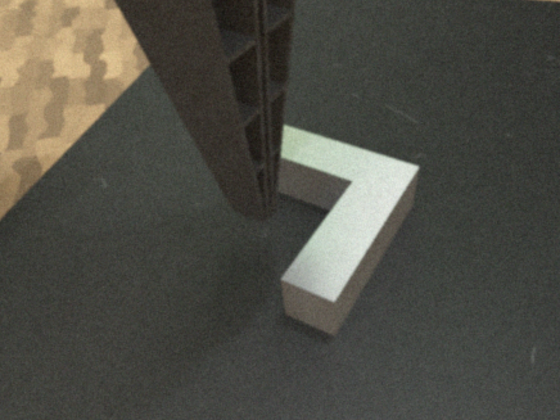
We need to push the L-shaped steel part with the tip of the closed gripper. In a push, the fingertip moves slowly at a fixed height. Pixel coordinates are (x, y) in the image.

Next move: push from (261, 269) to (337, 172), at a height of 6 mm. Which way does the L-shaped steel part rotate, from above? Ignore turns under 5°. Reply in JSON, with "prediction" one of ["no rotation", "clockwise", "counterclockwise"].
{"prediction": "clockwise"}
